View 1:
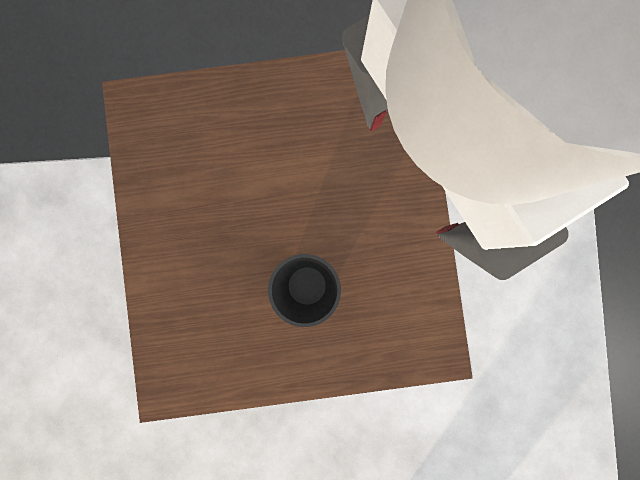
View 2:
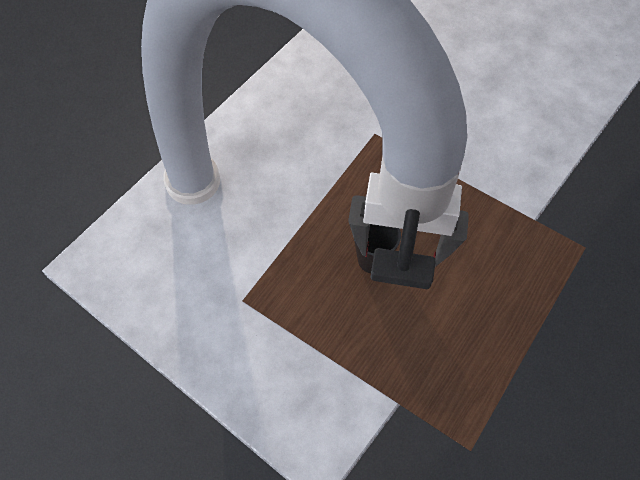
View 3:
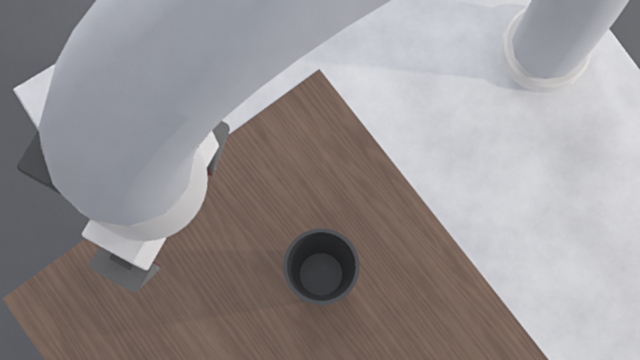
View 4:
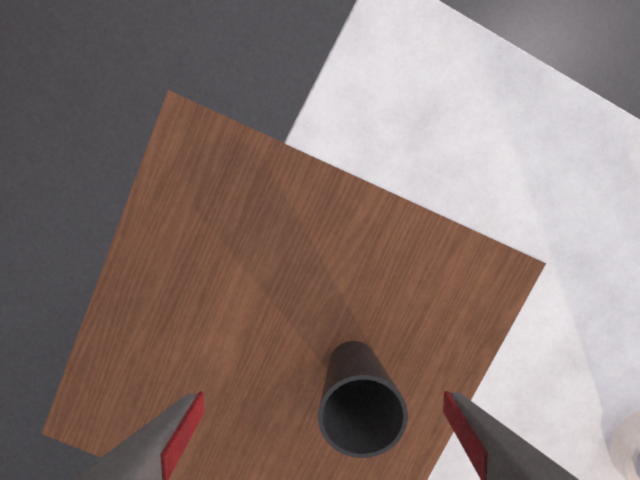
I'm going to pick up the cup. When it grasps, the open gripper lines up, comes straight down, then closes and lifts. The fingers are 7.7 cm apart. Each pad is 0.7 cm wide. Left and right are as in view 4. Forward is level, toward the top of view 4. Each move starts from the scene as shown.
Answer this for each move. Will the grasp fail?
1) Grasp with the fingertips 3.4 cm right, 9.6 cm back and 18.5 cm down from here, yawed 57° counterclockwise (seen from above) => Yes.
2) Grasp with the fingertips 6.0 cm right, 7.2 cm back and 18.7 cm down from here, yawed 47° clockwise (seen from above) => Yes.
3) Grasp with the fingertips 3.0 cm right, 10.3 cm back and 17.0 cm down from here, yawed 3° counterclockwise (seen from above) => No.
